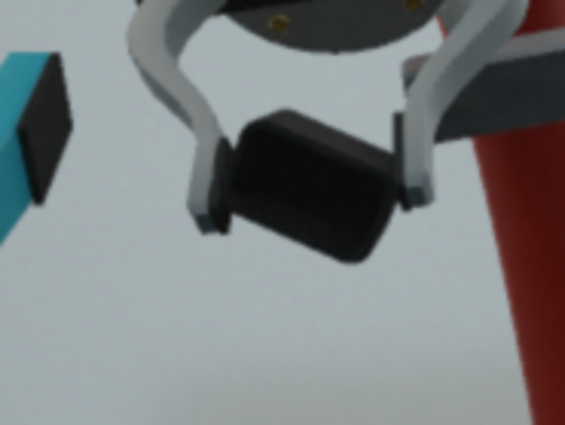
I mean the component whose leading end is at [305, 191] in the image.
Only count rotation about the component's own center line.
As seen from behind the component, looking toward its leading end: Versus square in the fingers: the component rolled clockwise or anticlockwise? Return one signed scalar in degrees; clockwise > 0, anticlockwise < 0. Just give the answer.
-31.3
